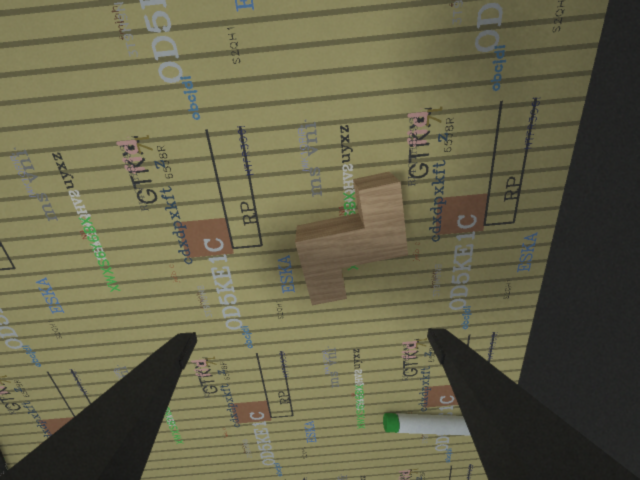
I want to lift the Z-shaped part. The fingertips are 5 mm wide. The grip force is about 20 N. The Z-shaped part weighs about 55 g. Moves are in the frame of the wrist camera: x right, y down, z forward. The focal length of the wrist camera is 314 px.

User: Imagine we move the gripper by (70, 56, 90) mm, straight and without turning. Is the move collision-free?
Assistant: Yes

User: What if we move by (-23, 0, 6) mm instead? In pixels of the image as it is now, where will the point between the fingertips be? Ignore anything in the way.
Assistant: (265, 330)

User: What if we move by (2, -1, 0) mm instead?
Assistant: (316, 332)

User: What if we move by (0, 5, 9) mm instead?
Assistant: (314, 339)

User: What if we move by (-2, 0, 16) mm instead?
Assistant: (310, 325)
